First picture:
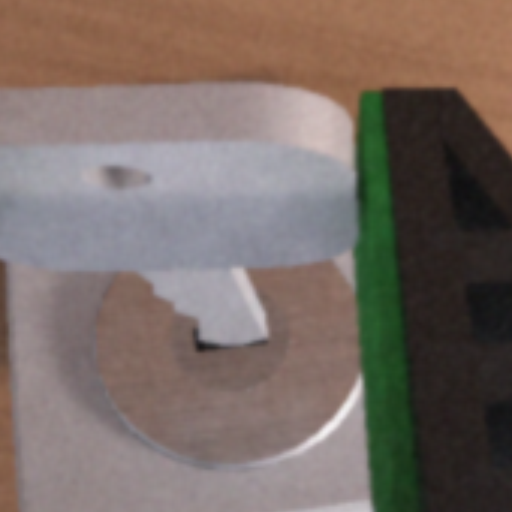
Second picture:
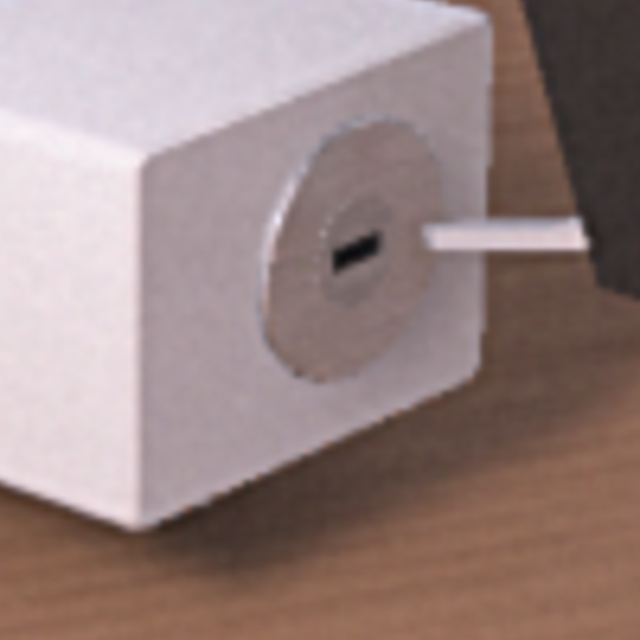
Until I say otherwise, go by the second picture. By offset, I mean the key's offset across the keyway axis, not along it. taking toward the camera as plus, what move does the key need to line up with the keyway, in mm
-2.1 mm

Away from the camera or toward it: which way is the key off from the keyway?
toward

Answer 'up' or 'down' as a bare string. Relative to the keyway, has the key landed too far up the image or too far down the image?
up

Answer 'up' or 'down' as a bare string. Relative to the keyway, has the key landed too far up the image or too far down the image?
up

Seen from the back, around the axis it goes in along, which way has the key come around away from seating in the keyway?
Clockwise

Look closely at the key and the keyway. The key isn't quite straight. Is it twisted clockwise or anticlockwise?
clockwise

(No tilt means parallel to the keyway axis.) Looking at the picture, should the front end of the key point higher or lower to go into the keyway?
higher
